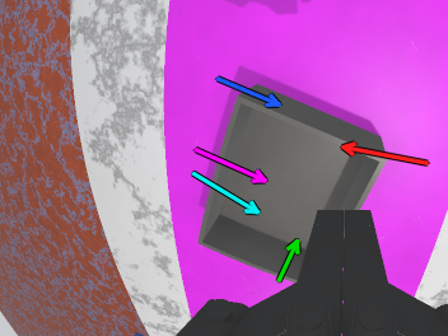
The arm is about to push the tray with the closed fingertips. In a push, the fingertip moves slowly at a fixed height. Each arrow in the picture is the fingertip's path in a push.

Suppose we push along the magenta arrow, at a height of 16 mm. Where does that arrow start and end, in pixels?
From [196, 149] to [264, 180]

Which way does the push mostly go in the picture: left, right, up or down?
right

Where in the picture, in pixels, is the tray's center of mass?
[286, 189]

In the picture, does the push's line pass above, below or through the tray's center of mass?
Through it

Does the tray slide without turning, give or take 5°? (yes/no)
yes
